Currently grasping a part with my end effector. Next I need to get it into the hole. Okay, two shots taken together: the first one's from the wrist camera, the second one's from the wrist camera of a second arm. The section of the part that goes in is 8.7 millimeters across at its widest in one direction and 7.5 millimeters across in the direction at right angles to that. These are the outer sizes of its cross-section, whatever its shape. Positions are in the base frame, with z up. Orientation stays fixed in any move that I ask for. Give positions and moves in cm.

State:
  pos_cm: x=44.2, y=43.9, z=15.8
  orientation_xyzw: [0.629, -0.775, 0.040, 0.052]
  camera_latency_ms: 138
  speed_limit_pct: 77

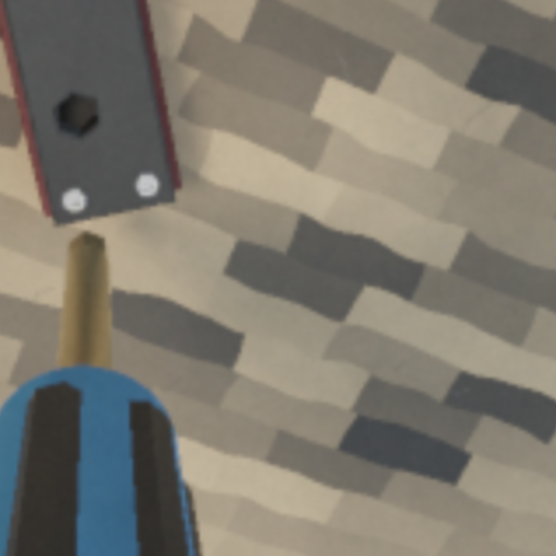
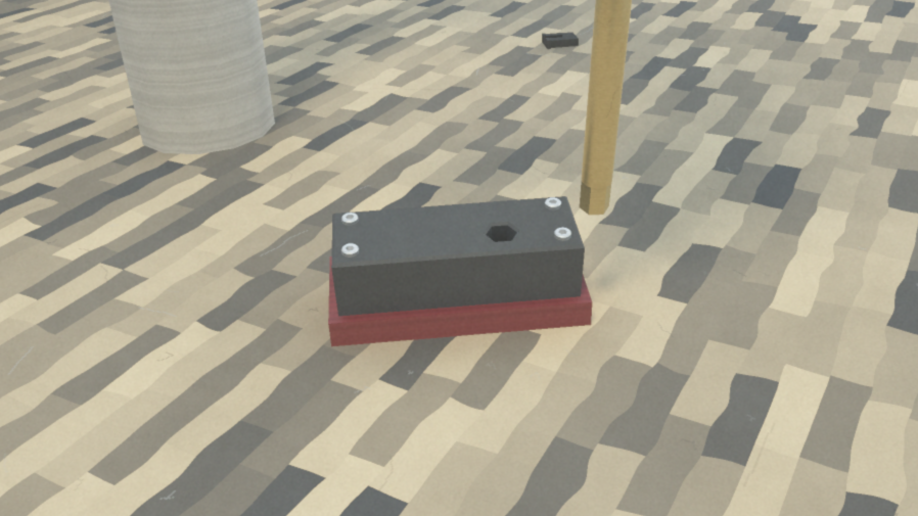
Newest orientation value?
[0.629, -0.775, 0.040, 0.052]
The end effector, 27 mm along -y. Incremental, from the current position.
x=0.0, y=-2.7, z=0.0
